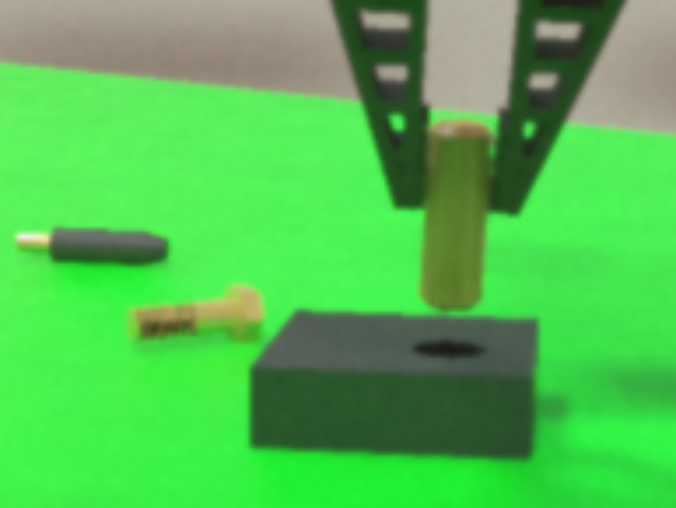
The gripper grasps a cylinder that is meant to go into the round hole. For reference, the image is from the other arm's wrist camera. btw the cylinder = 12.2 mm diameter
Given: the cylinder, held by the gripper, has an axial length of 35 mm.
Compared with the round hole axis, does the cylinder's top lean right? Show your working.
Bottom at (450, 306)
30 mm back along its center line: (459, 150)
If it were straight, that would be at (453, 148)
The difference has a component of 6.2 px right
At about 5.38 px/mm, that's 6.2 / 5.38 = 1.2 mm
Its top leans asin(1.2 / 30) = 2° that way, so its bottom points left
So: Yes
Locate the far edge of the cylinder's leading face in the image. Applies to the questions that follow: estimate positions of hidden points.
(450, 300)
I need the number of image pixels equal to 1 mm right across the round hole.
5.2
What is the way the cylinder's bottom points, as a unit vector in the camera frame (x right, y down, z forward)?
[-0.06, 0.97, 0.23]
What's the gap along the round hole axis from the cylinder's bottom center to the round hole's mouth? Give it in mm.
9.4 mm
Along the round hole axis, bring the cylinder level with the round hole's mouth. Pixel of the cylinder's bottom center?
(448, 354)
